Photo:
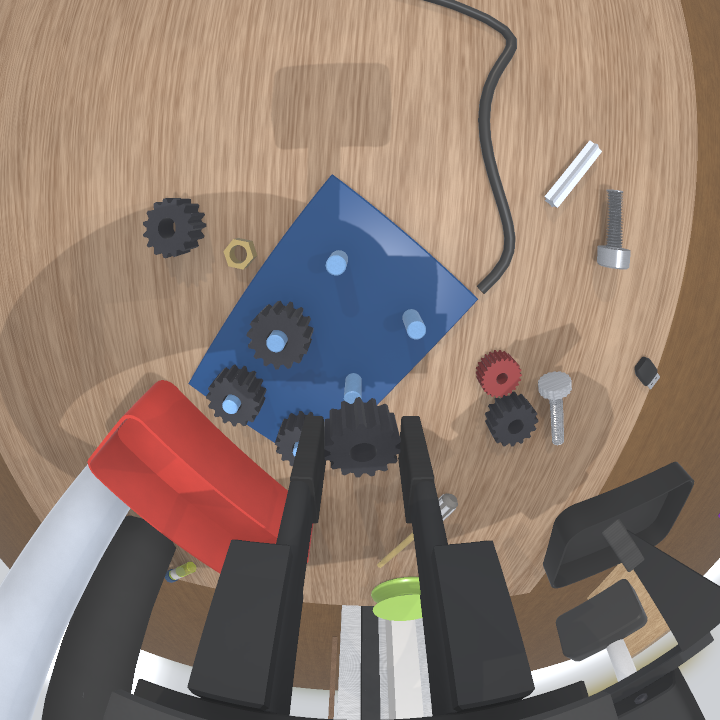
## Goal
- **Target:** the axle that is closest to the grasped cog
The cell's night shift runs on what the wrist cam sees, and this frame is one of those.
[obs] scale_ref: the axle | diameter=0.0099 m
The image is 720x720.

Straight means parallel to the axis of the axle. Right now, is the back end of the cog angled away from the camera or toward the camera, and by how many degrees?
Away from the camera, 6 degrees
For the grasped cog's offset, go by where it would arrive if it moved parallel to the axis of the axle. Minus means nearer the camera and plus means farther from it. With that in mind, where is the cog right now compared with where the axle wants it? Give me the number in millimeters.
-2.1 mm
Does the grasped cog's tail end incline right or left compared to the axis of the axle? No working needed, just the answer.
right
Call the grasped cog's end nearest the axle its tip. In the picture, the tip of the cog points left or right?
left
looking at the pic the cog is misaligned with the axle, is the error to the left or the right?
to the right
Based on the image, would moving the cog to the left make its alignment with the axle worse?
No
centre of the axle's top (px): (352, 399)
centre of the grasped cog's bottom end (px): (360, 425)
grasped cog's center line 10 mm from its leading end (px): (361, 440)
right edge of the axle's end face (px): (360, 399)
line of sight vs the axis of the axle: 31 degrees
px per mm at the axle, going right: 1.8
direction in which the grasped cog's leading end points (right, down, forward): [-0.08, -0.52, 0.85]
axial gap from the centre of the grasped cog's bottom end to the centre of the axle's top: 28.0 mm
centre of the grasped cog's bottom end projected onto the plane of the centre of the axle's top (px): (360, 396)
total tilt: 8 degrees
